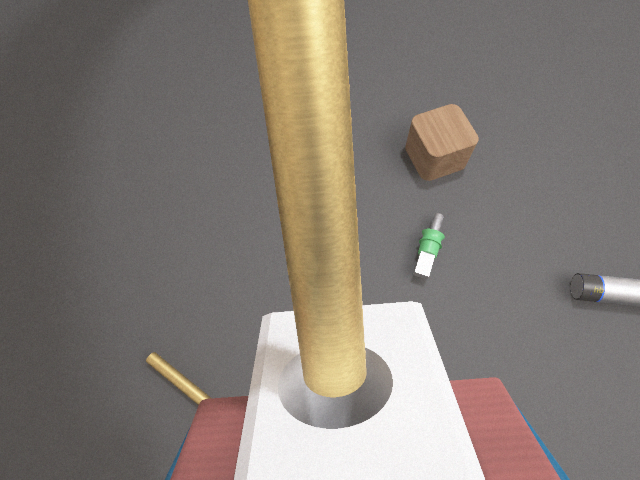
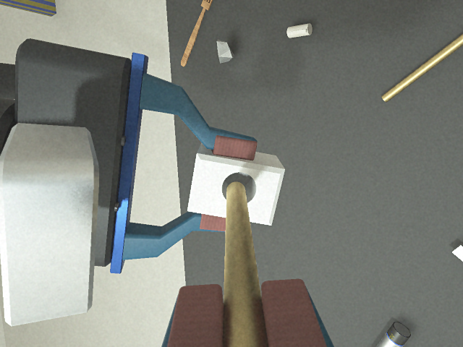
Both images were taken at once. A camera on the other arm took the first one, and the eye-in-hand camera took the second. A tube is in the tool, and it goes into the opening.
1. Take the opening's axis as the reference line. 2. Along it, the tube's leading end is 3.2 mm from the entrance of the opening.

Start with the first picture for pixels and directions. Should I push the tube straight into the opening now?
Yes. It's lined up and straight, so guide it straight in.
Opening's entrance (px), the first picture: (334, 380)
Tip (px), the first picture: (334, 372)
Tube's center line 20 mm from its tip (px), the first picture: (322, 255)
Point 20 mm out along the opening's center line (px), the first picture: (323, 270)
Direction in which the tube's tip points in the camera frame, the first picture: [0.09, 0.89, 0.45]
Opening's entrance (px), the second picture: (239, 188)
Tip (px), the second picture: (236, 190)
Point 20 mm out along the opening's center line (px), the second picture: (240, 203)
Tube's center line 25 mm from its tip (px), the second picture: (237, 209)
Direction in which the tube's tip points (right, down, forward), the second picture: [-0.01, -0.26, 0.96]
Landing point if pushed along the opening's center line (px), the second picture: (235, 188)
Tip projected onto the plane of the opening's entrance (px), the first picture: (336, 388)
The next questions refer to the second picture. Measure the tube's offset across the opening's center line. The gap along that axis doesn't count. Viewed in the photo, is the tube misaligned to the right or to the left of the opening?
Left
